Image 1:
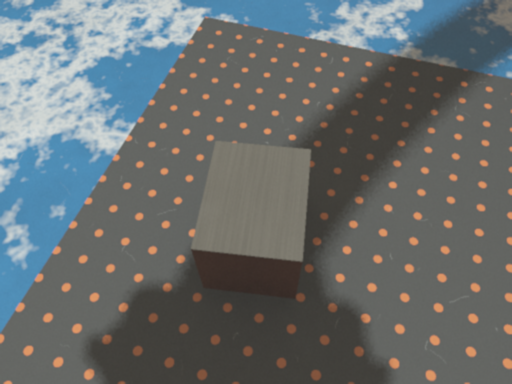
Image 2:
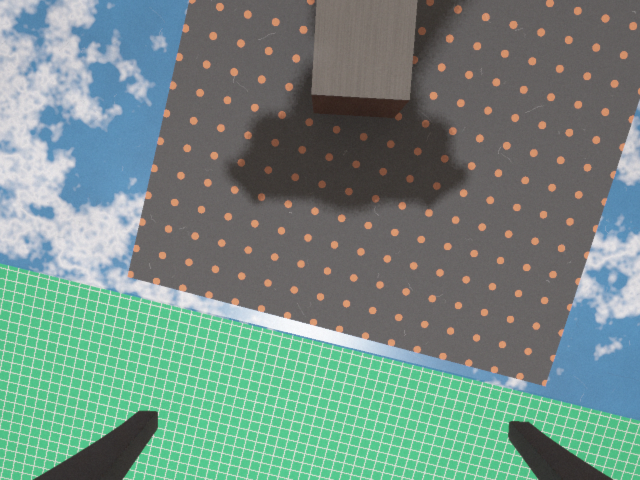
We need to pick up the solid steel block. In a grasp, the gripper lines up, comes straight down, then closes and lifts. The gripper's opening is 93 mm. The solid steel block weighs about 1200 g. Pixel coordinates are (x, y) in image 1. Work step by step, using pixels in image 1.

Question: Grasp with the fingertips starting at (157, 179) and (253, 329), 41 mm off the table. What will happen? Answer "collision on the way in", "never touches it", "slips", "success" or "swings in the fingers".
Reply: Way in: clear.
The fingers overlap it by 9 mm from their tips.
They meet a corner or a slope.
That's too steep for friction to hold.
Answer: slips
